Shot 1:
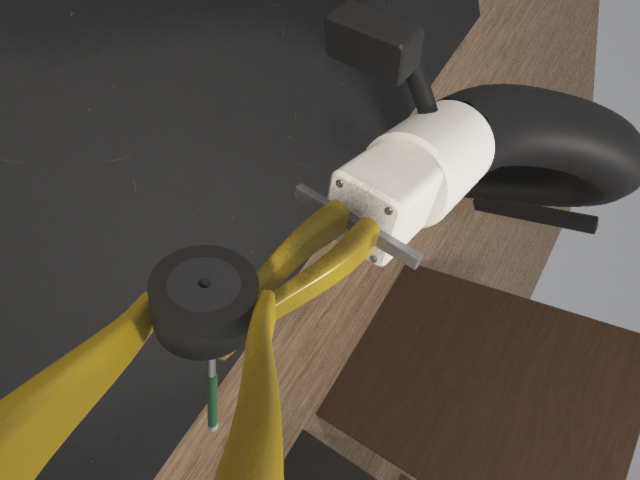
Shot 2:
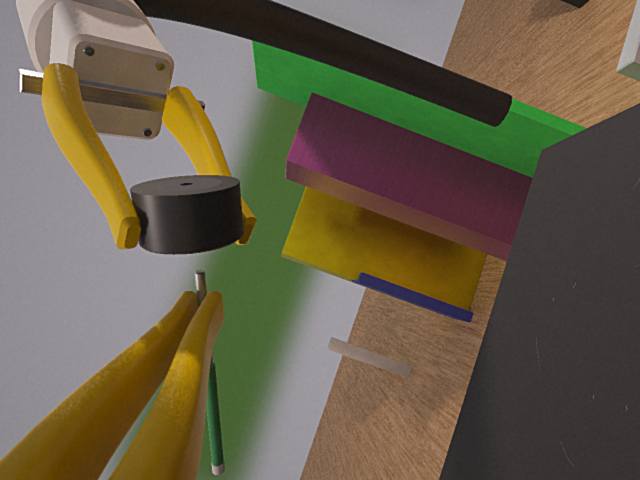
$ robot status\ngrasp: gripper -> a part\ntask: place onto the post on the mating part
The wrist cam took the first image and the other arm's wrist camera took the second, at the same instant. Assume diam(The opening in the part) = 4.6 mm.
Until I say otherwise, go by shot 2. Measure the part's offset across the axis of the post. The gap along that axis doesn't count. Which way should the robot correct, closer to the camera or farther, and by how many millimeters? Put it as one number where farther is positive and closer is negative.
-6 mm
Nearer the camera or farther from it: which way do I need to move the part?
Nearer the camera.
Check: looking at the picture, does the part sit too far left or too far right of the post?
Too far left
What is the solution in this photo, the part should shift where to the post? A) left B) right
B
